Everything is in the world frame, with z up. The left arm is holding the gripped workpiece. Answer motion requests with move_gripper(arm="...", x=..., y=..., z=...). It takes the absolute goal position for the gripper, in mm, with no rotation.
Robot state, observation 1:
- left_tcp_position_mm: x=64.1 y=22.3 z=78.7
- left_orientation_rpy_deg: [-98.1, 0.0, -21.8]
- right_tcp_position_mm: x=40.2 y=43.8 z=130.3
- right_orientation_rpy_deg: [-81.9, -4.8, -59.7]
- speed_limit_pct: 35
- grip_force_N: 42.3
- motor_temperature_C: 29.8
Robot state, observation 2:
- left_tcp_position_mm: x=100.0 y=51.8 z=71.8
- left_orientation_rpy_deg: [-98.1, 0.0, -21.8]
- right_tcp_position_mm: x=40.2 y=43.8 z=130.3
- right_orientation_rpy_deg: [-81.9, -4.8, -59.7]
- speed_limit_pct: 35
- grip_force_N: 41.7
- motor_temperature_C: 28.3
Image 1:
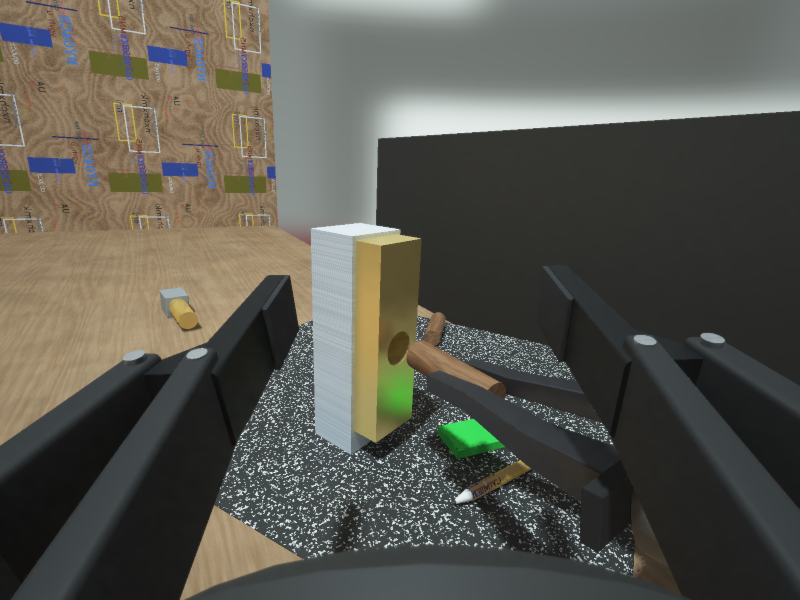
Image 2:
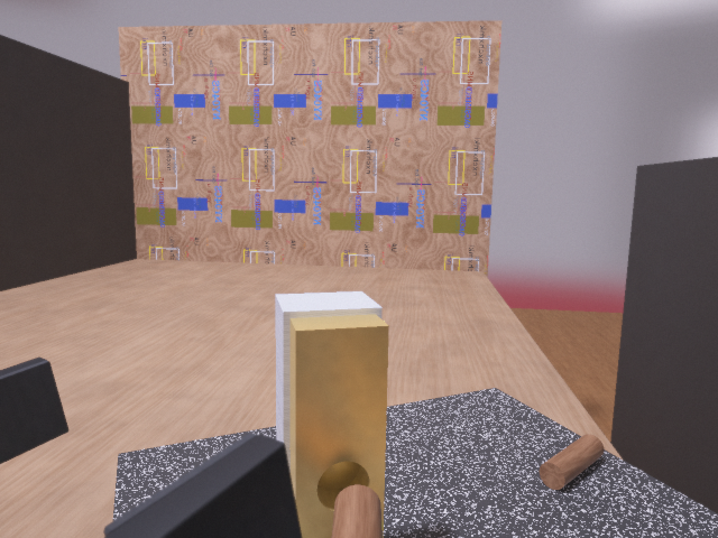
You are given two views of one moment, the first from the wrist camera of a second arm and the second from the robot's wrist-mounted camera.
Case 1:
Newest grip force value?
41.7 N

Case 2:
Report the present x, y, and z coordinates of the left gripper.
x=100.0 y=51.8 z=71.8

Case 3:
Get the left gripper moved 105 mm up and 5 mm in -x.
move_gripper(arm="left", x=95.0, y=51.8, z=176.8)
